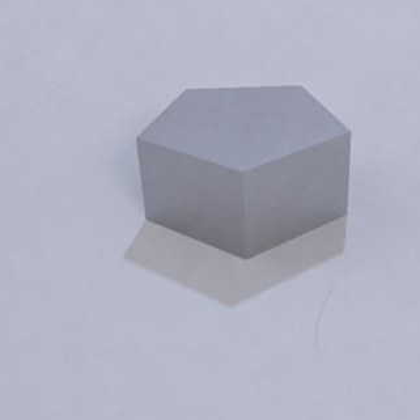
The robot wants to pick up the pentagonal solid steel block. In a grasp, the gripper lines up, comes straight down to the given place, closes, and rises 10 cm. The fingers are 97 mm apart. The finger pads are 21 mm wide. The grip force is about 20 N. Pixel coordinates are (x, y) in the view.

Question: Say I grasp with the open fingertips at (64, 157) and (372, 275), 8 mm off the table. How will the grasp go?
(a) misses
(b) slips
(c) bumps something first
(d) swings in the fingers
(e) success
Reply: e
